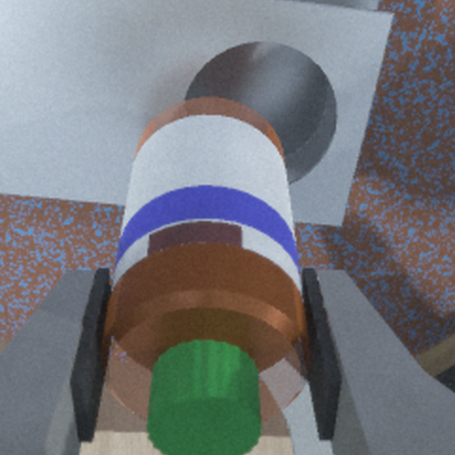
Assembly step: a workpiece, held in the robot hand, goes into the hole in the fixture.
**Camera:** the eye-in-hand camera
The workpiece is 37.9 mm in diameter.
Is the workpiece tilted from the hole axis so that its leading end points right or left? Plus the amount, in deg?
right, 2°
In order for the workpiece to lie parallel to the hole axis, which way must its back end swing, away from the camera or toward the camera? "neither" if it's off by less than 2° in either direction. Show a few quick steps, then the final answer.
If it were straight, the workpiece would be seen about 24° from end-on
It's seen about 31° from end-on
Its back end leans 31 - 24 = 7° away from the camera, so its leading end points toward the camera
So: toward
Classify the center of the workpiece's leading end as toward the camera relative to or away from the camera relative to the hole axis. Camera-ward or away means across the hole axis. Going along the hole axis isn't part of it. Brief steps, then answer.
Leading end at (209, 162), hole at (259, 121)
Gap along the axis ≈ 9.1 mm
Pushed straight in, it lands at (209, 148)
Its miss has a component of 21.9 px away from the camera
Scale that way ≈ 3.59 px/mm
Offset = 21.9 / 3.59 = 6.1 mm
So: away
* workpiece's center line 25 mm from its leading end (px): (208, 219)
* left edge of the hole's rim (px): (182, 128)
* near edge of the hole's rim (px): (254, 41)
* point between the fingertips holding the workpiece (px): (206, 296)
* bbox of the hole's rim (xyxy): [181, 41, 337, 191]
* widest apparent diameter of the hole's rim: 156 px
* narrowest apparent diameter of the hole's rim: 148 px
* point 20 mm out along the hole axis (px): (265, 151)
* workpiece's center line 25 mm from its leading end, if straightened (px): (210, 207)
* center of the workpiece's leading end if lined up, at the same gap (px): (262, 134)
